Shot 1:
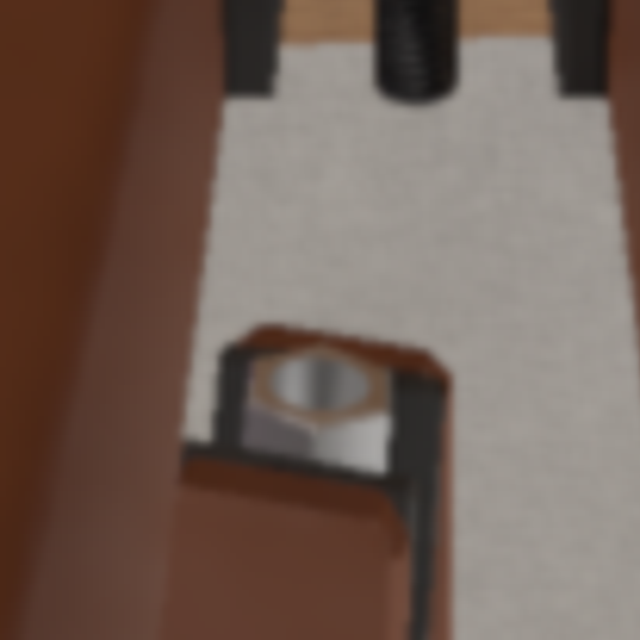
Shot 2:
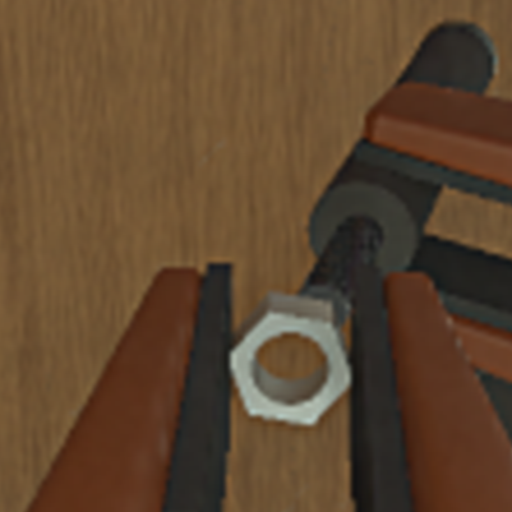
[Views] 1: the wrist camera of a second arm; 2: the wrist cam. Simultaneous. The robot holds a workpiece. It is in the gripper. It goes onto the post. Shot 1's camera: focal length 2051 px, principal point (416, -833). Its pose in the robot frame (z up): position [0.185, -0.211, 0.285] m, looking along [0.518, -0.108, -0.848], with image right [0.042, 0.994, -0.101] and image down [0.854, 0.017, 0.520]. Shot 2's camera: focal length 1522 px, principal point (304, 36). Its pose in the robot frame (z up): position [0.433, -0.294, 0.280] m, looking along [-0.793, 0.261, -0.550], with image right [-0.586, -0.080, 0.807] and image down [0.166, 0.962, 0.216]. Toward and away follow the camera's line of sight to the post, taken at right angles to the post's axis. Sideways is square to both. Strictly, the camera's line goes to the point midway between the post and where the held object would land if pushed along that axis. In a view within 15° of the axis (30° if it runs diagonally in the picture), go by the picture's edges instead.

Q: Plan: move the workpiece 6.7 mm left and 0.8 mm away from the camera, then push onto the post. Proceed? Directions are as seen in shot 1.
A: No. That move goes the wrong way. Tilt the workpiece's back end 5° right and 13° away from the camera, pivoting on its leading end. Move the workpiece 6.7 mm right and 0.8 mm away from the camera. Then guide it straight on.
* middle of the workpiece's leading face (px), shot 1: (319, 383)
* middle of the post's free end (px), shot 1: (416, 83)
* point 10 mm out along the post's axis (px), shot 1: (416, 218)
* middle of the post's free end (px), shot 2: (320, 309)
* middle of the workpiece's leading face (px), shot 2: (290, 345)
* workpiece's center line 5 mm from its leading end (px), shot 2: (290, 368)
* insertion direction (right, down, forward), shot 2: [0.23, -0.24, 0.94]
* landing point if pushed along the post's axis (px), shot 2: (341, 255)
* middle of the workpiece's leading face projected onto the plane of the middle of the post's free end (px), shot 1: (317, 91)
